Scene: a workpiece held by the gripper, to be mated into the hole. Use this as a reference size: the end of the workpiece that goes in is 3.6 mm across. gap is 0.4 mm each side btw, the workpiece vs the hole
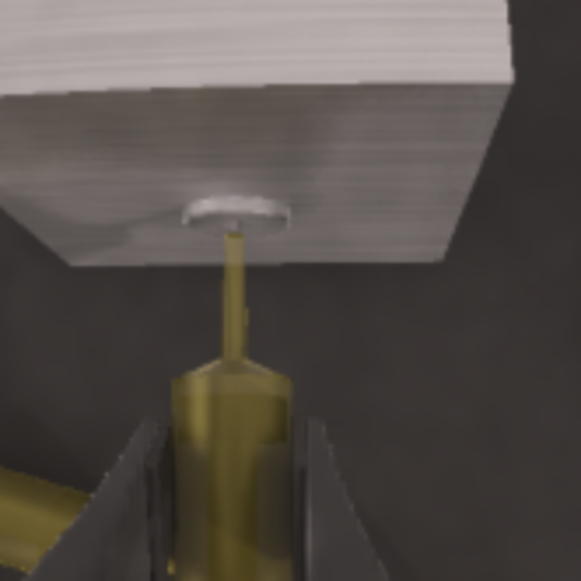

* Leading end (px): (234, 235)
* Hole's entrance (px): (237, 225)
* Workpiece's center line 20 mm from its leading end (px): (233, 377)
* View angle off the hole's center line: 75 degrees
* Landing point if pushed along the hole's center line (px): (235, 212)
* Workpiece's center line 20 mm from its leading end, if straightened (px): (233, 377)
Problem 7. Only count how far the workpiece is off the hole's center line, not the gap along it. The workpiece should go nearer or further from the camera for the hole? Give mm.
Further, 6.9 mm.
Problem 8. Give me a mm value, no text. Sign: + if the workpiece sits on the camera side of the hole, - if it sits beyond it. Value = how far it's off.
6.9
